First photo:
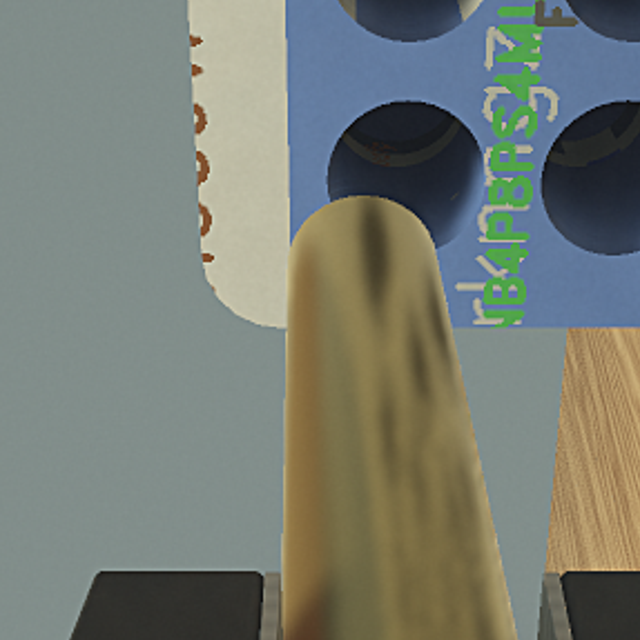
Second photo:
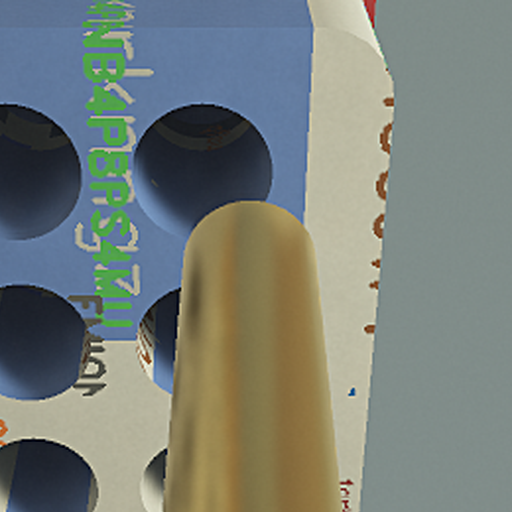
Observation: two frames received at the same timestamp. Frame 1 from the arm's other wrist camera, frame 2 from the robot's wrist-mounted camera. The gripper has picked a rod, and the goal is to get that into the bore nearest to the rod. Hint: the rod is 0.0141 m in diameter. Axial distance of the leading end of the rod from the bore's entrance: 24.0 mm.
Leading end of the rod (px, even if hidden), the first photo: [361, 261]
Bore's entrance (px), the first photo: [406, 180]
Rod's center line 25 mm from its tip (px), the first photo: [372, 374]
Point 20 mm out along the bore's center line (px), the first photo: [413, 246]
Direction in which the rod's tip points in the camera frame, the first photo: [-0.03, -0.53, 0.85]
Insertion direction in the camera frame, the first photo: [0.00, -0.53, 0.85]
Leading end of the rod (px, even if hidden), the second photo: [249, 257]
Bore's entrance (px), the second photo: [202, 174]
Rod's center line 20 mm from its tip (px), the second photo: [250, 346]
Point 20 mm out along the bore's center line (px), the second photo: [202, 242]
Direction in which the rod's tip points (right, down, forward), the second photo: [0.03, -0.59, 0.81]
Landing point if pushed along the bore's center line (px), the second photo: [243, 173]
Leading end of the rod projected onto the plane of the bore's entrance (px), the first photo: [359, 180]

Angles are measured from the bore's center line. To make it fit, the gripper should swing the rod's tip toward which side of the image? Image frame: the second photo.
Left

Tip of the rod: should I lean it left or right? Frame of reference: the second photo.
Left.
